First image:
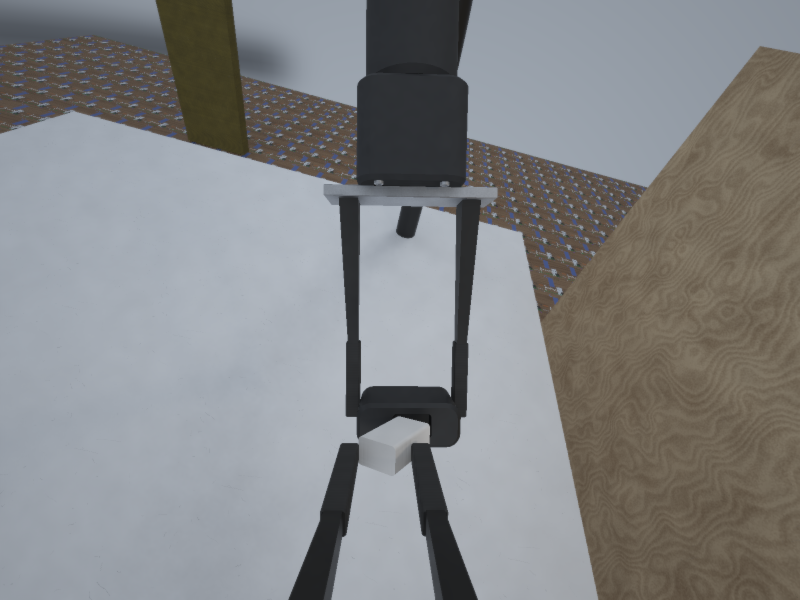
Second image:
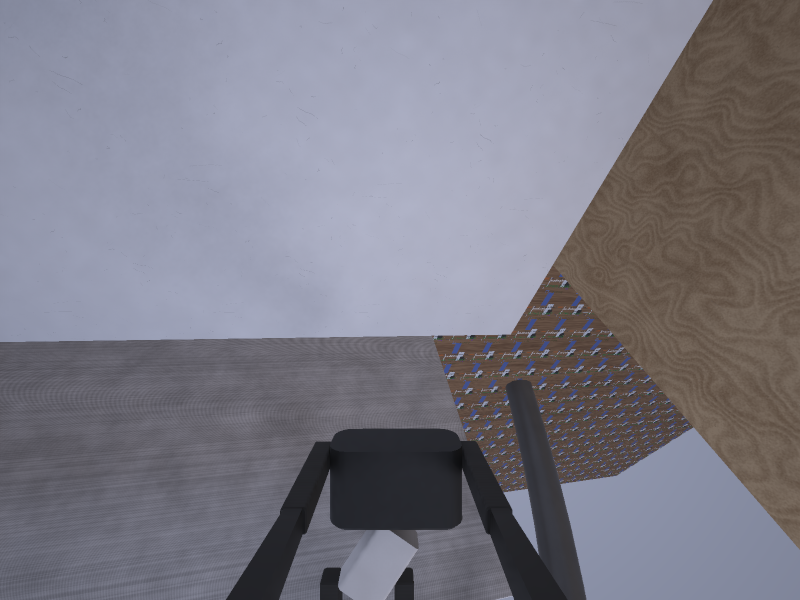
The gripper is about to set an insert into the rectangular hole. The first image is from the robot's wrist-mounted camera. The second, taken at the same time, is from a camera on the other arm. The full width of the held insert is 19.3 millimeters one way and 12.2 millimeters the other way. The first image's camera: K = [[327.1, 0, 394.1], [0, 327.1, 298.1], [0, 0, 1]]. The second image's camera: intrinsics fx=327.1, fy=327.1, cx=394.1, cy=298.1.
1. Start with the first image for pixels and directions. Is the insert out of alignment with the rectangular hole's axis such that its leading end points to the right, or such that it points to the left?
Right
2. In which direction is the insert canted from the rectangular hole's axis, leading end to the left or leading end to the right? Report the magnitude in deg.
Right, 33°
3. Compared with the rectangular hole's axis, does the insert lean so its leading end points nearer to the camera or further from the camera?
Further
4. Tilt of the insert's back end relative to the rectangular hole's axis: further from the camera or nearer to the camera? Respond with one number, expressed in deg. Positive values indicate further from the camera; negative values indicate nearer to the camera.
-9
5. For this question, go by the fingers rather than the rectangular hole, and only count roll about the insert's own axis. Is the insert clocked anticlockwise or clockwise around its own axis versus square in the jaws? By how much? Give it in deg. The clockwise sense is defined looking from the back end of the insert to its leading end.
Clockwise, 1°
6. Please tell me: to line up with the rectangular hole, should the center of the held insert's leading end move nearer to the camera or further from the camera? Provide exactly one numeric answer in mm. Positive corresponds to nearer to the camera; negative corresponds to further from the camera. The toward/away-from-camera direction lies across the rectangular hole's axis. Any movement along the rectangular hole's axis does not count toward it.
0.3
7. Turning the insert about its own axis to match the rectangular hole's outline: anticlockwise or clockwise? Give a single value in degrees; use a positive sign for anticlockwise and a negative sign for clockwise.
0
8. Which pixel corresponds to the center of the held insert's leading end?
[412, 431]
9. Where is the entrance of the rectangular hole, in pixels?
[412, 426]
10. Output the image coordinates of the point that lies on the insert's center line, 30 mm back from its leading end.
[377, 455]
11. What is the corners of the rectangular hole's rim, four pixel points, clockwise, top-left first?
[392, 413], [431, 413], [431, 438], [392, 438]
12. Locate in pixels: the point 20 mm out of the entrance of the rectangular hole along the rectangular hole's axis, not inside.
[415, 444]
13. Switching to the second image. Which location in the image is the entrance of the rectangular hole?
[399, 514]
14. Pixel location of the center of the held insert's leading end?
[399, 527]
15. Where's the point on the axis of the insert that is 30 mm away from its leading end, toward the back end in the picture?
[359, 587]
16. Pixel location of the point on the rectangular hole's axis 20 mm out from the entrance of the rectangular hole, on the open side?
[400, 561]
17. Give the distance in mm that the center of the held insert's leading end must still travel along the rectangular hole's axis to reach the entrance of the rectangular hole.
5.7 mm
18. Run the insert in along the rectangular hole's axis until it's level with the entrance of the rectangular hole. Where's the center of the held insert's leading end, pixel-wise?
[399, 513]
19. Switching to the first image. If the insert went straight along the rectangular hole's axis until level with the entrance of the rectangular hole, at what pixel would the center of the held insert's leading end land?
[411, 427]
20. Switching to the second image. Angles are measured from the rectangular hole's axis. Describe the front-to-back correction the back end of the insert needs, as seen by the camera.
Leaning away from the camera
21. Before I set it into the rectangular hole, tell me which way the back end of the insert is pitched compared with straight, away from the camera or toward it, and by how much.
Toward the camera by 2°
